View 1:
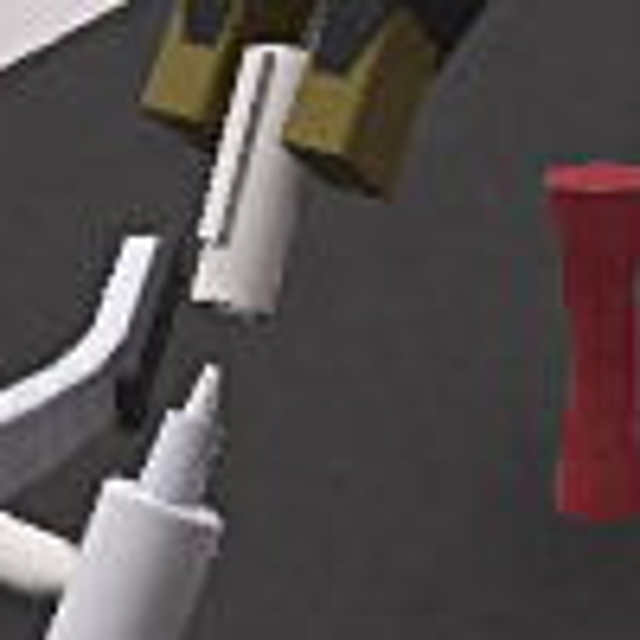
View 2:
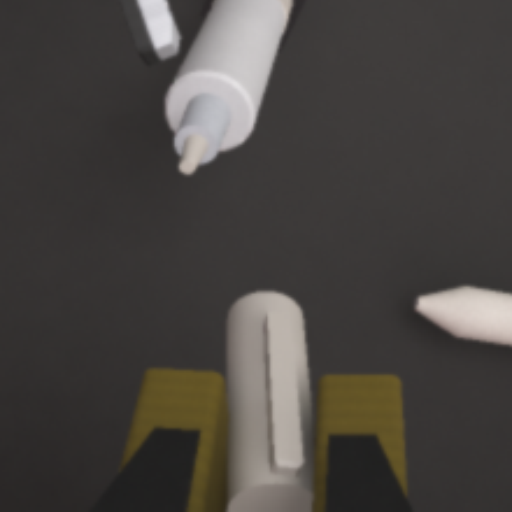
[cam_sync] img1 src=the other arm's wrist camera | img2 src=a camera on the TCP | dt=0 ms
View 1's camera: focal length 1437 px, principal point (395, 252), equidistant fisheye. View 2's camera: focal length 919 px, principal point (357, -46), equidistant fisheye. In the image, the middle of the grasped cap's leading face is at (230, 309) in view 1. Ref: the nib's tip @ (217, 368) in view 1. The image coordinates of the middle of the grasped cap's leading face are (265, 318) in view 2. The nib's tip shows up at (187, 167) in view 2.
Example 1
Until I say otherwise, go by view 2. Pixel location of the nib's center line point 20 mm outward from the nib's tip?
(151, 255)
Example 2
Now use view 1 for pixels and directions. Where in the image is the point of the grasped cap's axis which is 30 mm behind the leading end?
(286, 85)
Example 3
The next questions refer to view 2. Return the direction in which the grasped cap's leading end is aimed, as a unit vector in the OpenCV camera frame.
[-0.11, -0.32, 0.94]
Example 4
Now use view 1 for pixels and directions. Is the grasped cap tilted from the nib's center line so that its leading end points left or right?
Right
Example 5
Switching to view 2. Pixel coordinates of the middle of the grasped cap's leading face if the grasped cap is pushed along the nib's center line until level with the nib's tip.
(271, 286)
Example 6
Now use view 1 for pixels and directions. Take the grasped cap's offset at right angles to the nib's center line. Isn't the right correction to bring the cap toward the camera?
Yes
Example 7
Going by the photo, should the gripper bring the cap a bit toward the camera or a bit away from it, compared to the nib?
A bit toward the camera, 22.5 mm.
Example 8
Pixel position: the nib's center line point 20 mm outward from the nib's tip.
(283, 199)
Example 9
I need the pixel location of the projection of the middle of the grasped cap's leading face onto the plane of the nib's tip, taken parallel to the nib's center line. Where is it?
(209, 364)
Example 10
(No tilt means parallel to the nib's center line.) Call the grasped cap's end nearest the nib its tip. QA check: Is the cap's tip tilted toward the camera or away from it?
The tip is tilted 4° toward the camera.
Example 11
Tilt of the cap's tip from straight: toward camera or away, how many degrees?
Toward, 4°
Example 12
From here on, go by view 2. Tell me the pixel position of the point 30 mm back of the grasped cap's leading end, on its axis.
(273, 487)
